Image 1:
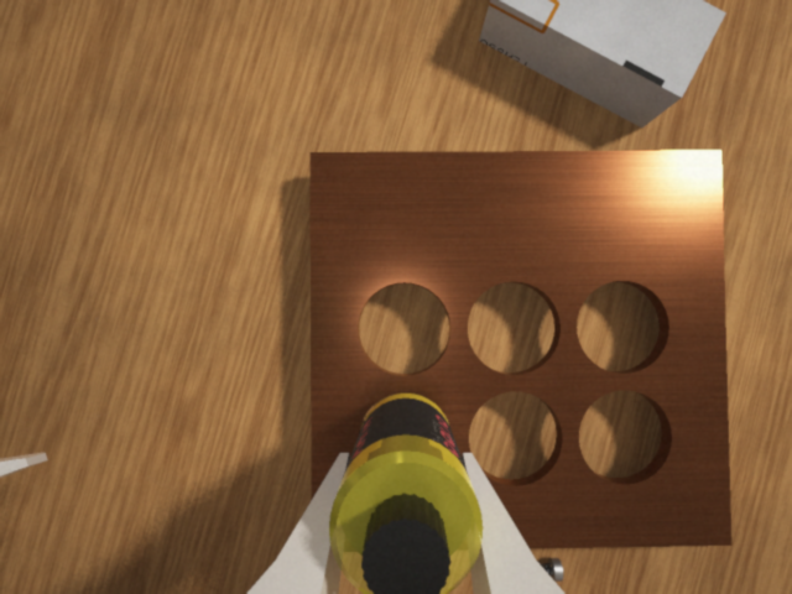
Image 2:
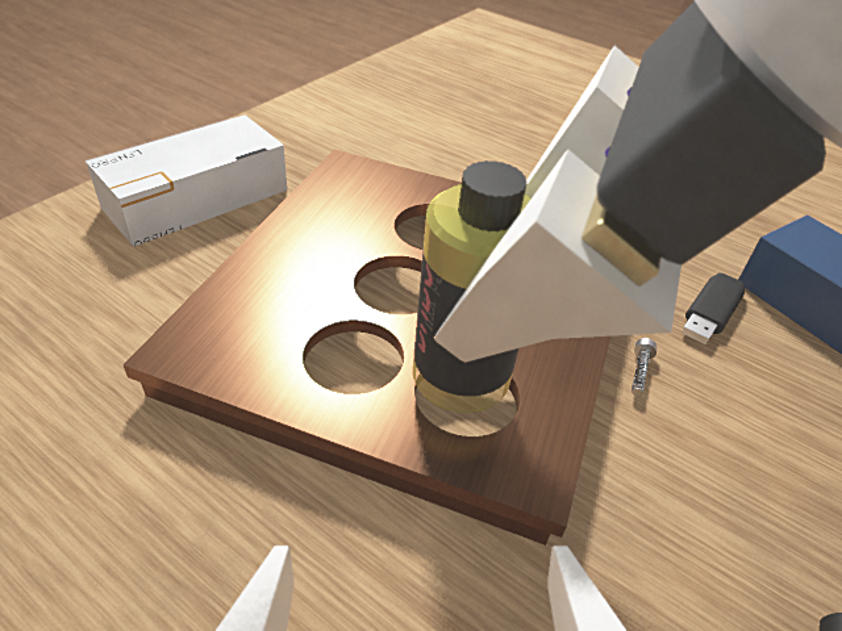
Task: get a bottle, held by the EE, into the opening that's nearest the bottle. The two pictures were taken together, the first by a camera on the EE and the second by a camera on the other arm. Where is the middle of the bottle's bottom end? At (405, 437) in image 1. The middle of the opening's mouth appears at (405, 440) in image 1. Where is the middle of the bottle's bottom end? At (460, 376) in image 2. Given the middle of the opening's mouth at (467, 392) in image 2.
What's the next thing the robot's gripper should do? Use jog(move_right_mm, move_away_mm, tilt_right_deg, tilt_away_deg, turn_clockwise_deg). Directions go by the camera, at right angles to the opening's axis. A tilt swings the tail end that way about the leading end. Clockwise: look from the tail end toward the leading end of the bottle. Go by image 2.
jog(3.4, -0.8, 0, 1, 0)
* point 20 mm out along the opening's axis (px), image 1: (405, 455)
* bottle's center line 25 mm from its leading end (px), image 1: (405, 458)
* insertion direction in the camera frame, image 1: [-0.01, 0.02, 1.00]
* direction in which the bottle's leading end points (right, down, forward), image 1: [0.00, 0.02, 1.00]
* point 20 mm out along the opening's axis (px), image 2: (473, 357)
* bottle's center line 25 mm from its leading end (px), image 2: (468, 329)
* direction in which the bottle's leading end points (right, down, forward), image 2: [-0.07, 0.71, 0.70]
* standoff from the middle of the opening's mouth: 8 mm
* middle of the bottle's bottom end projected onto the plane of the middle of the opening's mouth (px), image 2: (458, 389)
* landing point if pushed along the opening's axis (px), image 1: (405, 431)
